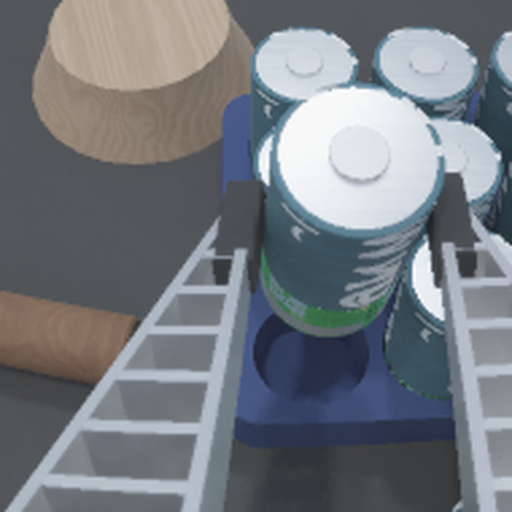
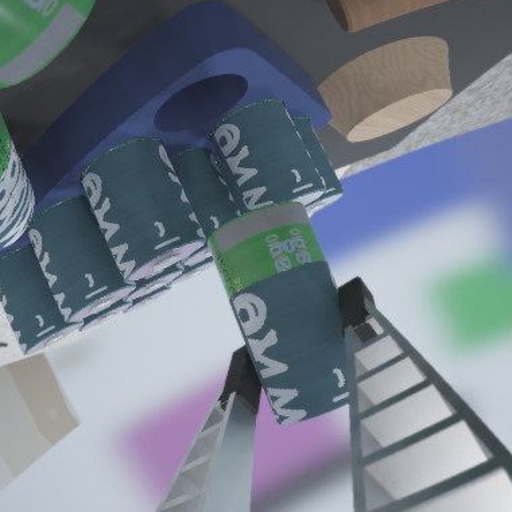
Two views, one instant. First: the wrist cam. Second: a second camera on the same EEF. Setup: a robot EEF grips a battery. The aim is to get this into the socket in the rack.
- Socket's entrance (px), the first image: (311, 351)
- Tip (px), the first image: (326, 273)
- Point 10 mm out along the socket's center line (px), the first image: (313, 336)
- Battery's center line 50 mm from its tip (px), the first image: (351, 182)
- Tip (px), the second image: (255, 224)
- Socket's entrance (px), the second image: (201, 104)
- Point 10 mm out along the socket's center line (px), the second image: (212, 128)
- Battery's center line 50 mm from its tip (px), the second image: (313, 371)
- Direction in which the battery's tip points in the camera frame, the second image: [-0.37, -0.93, -0.04]
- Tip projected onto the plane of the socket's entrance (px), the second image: (198, 105)
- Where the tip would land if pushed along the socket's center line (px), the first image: (314, 353)

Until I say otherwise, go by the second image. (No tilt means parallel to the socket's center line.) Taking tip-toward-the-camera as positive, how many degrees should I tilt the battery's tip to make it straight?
8 degrees

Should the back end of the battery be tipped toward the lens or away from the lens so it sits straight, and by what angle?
Away from the lens, 8°

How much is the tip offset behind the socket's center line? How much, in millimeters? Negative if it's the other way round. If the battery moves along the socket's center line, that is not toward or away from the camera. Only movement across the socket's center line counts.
0

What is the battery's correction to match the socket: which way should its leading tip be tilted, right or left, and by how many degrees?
Left, 4 degrees

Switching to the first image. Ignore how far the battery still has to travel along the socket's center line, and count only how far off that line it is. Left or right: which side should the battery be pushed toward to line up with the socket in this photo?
left

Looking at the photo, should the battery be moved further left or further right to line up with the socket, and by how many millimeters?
Further left, 1 mm
